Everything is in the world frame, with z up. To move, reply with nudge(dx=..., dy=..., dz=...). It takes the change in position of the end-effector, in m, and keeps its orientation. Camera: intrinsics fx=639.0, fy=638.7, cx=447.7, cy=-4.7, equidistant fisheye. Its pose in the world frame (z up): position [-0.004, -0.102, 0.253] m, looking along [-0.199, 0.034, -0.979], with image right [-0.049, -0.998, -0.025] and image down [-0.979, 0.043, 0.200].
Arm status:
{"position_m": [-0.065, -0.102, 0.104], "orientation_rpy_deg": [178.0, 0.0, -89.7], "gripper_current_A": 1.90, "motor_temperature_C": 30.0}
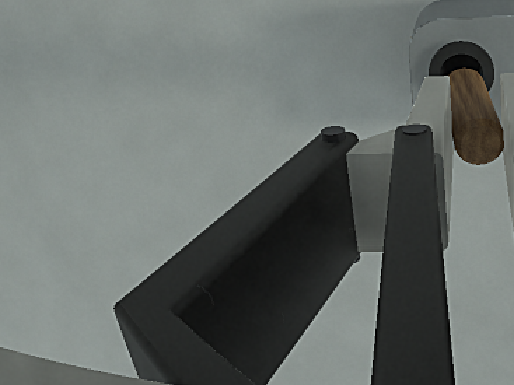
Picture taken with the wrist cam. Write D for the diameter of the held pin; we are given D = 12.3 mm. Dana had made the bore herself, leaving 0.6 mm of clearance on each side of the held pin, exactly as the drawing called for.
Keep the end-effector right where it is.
nudge(dx=0.000, dy=0.000, dz=0.000)

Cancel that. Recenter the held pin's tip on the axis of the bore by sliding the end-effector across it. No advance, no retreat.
nudge(dx=0.001, dy=0.001, dz=0.000)

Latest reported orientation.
[178.0, 0.0, -89.7]
